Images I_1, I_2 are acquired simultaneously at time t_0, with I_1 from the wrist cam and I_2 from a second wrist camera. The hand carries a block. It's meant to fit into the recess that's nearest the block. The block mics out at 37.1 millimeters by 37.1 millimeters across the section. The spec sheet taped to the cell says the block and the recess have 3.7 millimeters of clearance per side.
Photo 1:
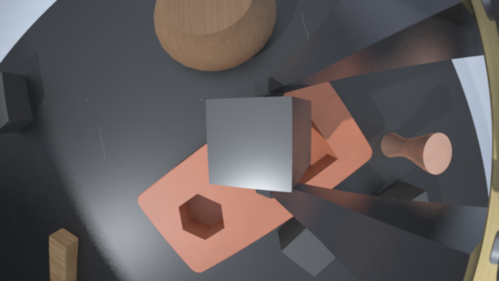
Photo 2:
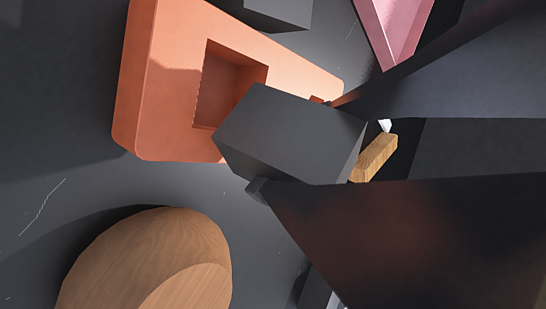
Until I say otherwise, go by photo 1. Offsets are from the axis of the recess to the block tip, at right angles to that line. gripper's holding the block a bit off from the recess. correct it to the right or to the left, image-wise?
to the right

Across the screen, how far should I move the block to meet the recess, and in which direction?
10.9 mm to the right

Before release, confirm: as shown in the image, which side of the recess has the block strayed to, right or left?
Left

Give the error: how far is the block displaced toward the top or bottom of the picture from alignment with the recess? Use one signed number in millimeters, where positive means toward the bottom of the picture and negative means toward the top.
-14.8 mm

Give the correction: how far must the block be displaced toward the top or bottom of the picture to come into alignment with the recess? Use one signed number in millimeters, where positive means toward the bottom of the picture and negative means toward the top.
+14.8 mm

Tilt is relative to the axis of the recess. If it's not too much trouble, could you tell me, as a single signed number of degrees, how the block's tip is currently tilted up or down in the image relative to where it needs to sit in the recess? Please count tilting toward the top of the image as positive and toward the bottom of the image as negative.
+3°

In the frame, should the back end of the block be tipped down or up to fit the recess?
up

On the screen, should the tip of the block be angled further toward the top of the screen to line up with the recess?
No

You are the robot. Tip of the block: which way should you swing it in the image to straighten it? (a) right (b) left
b

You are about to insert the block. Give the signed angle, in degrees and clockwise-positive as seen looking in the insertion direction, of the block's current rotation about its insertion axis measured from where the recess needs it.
+36°

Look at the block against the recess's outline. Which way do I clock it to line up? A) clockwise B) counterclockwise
B

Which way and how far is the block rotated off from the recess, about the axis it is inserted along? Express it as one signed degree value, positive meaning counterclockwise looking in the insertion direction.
-36°
